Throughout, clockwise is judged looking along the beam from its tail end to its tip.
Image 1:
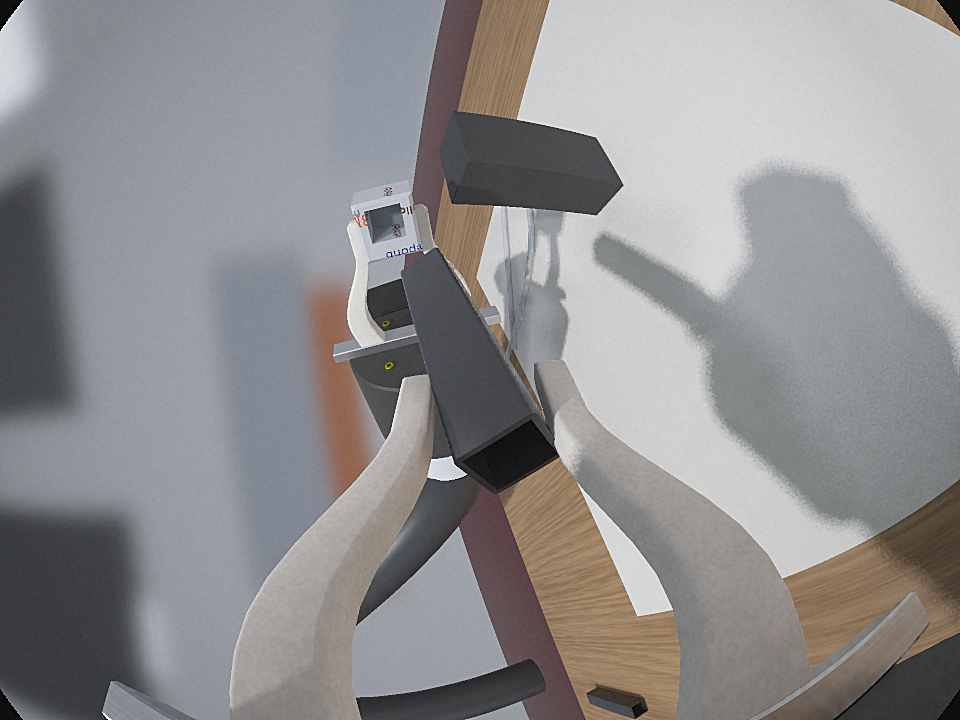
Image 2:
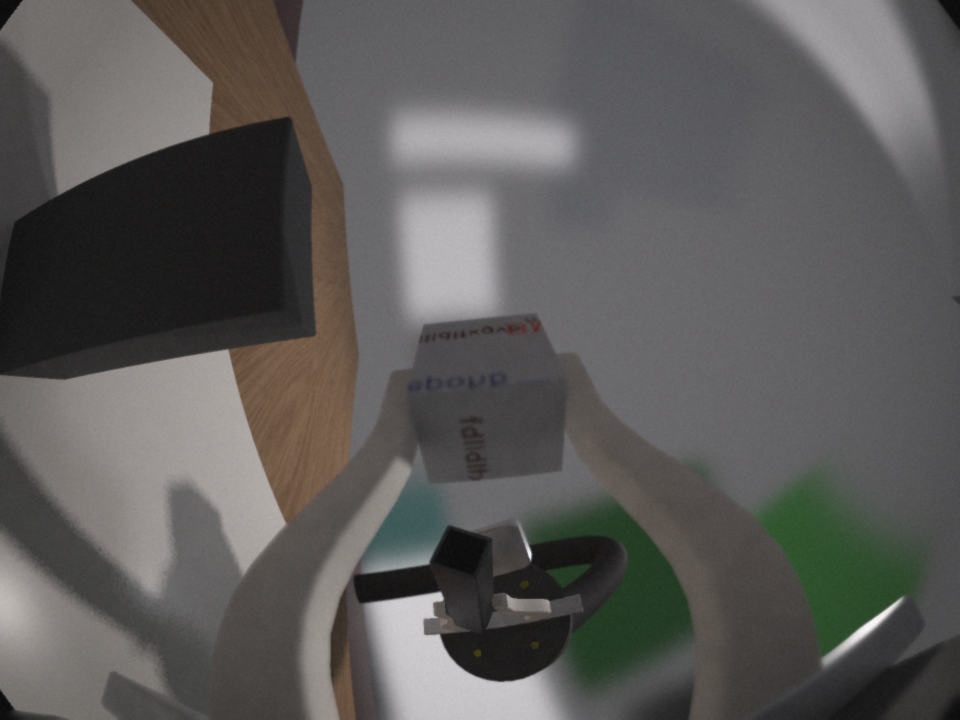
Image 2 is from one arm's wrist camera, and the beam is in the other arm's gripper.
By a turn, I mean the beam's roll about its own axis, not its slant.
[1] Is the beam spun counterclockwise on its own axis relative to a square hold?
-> Yes
